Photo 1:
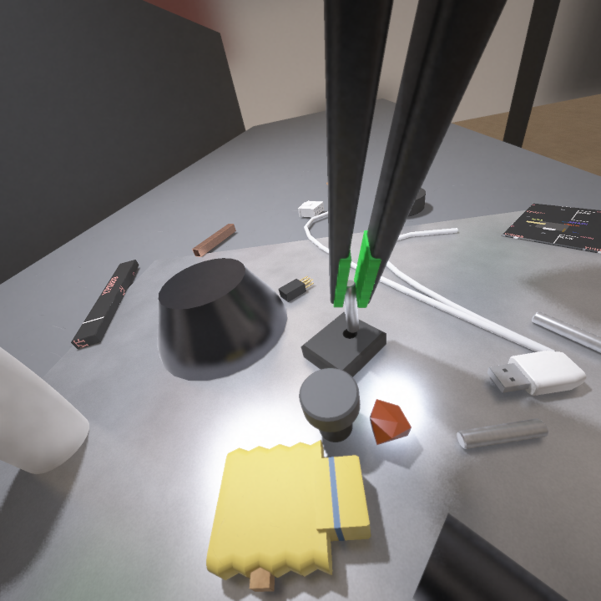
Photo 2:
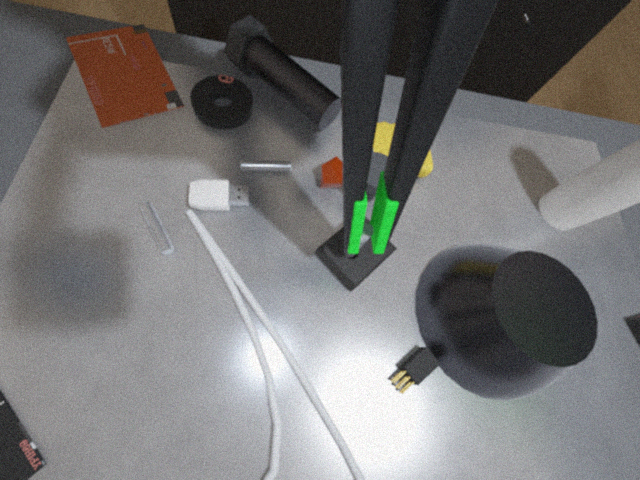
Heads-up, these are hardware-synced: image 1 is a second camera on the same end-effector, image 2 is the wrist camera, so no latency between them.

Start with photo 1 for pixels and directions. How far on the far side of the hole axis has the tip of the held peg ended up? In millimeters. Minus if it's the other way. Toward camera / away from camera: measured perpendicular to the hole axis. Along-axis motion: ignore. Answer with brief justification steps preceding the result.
Photo 1: tip at x=353, y=329, hole at x=350, y=333
Photo 2: tip at x=349, y=251, hole at x=351, y=252
Let g be the gap along the axis, d the offset away from photo 1's camera, and s the offset to the right in photo 1
s ≈ 2.0 mm
In photo 1 it looks 2.4 mm out along the axis: 0.71 g + 0.71 d - 0.01 s = 2.4
In photo 2 it looks -0.5 mm out along the axis: 0.42 g - 0.73 d - 0.53 s = -0.5
Solving: g = 2.7 mm, d = 0.8 mm
=> 0.8
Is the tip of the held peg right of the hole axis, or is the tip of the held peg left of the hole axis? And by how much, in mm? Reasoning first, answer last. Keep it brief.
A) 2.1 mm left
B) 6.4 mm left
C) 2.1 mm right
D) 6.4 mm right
Tip at x=353, y=329, hole at x=350, y=333
Gap along the axis ≈ 2.7 mm
Pushed straight in, it lands at x=353, y=332
Its miss has a component of 3.5 px right
Scale that way ≈ 1.7 px/mm
Offset = 3.5 / 1.7 = 2.1 mm
=> C
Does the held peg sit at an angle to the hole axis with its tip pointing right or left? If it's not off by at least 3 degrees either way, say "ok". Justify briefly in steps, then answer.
Tip at x=353, y=329
30 mm back along its center line: x=349, y=288
If it were straight, that would be at x=349, y=288
The difference has a component of 0.0 px left
At about 1.93 px/mm, that's 0.0 / 1.93 = 0.0 mm
Its upper end leans asin(0.0 / 30) = 0° that way
=> ok
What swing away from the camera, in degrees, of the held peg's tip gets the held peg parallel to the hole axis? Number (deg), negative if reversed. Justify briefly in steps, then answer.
If it were straight, the held peg would be seen about 46° from end-on
It's seen about 46° from end-on
Its upper end leans 46 - 46 = 0°
=> 0
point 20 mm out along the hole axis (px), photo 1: x=347, y=307
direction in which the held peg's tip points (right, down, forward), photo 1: [0.18, 0.78, 0.60]
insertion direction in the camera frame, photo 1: [0.18, 0.78, 0.60]
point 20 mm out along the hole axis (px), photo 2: x=361, y=240
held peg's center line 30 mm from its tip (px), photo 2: x=365, y=231
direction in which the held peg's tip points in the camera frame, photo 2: [-0.15, 0.35, 0.93]
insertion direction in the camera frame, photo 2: [-0.15, 0.35, 0.93]
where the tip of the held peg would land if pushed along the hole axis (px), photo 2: x=348, y=253
